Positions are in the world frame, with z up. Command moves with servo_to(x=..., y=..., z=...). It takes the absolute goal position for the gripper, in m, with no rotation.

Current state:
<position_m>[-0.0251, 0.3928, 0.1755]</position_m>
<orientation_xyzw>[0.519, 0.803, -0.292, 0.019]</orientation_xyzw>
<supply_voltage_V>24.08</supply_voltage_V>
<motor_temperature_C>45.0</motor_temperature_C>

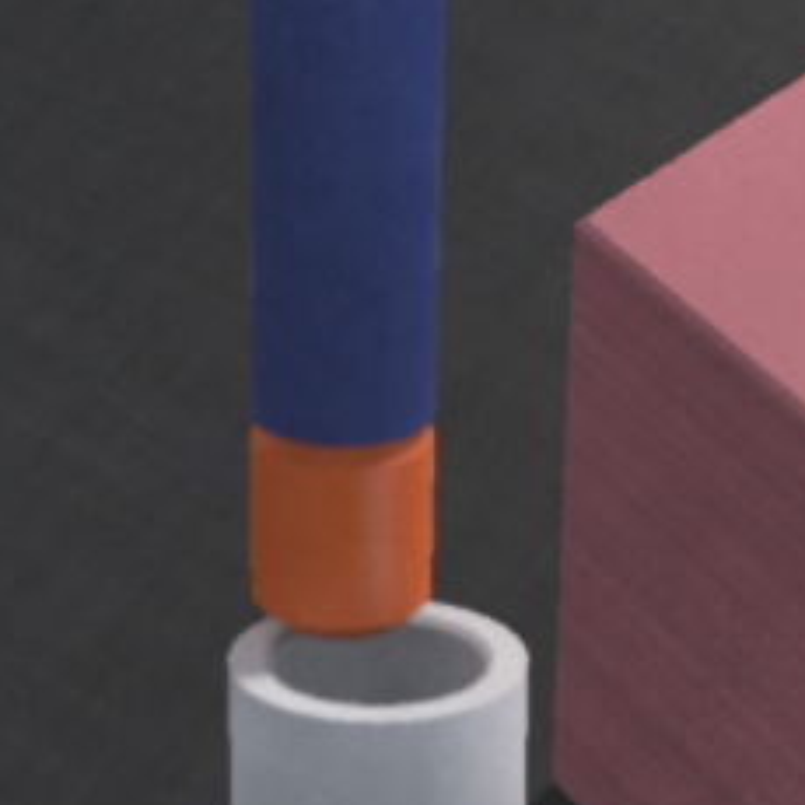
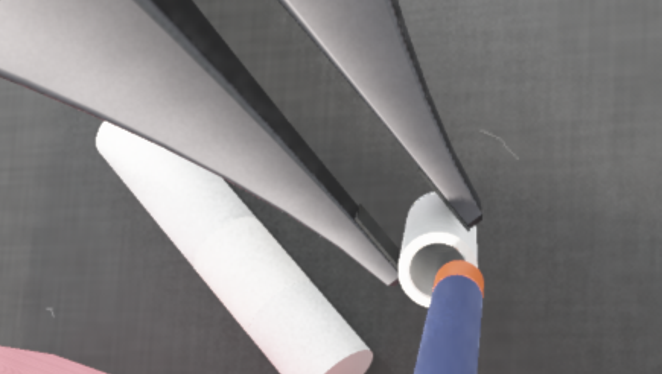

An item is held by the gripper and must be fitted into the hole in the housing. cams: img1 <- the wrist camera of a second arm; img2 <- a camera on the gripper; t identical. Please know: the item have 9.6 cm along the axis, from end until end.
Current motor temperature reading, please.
45.0 C
